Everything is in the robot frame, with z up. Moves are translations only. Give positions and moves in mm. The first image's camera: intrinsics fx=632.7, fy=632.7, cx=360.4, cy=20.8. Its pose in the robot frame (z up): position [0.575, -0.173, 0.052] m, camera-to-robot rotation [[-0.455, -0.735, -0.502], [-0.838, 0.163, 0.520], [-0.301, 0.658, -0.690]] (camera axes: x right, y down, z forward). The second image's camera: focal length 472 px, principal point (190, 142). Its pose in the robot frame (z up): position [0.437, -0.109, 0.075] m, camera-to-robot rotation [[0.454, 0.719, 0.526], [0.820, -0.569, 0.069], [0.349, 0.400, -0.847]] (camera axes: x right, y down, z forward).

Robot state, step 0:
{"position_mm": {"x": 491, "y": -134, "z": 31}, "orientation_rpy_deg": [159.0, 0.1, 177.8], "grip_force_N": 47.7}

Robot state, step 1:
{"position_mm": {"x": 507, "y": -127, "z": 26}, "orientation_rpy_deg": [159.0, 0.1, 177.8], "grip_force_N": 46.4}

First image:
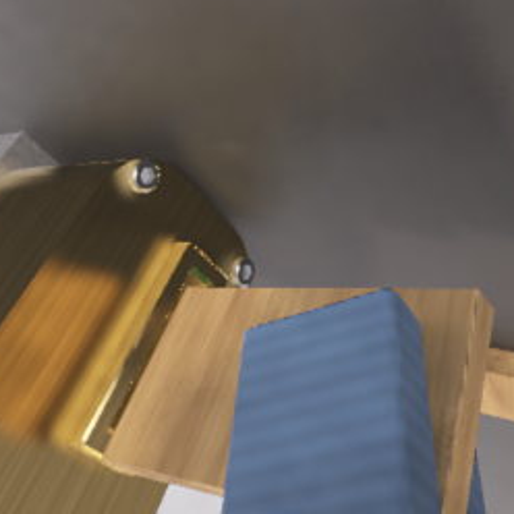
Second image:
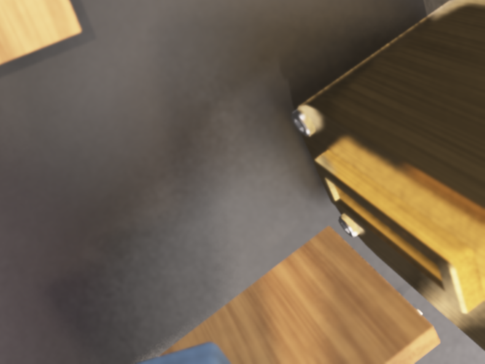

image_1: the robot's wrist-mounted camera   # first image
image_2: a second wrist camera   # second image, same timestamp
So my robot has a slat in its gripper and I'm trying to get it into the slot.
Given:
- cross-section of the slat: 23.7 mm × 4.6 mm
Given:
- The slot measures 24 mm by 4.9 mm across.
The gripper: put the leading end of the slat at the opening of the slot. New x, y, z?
{"x": 503, "y": -122, "z": 22}
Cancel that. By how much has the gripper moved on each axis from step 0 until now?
{"x": 16, "y": 7, "z": -5}
